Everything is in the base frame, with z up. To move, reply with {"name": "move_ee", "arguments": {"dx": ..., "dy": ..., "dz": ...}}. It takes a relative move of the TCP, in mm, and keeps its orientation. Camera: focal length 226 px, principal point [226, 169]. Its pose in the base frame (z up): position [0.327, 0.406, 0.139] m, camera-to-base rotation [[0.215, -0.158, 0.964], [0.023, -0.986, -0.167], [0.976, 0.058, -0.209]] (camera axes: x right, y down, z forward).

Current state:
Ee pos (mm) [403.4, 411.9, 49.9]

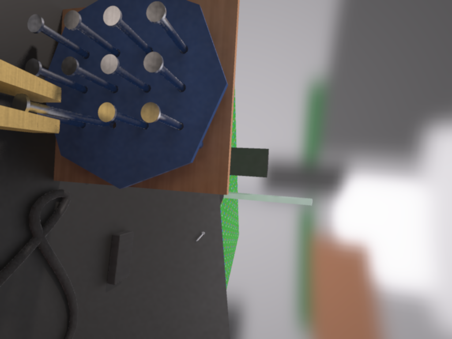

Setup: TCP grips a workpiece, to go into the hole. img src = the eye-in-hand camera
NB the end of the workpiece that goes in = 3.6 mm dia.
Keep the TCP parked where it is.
{"name": "move_ee", "arguments": {"dx": 0.0, "dy": 0.0, "dz": 0.0}}
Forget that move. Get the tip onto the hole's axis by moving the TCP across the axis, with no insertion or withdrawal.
{"name": "move_ee", "arguments": {"dx": 0.0, "dy": 0.1, "dz": -0.1}}
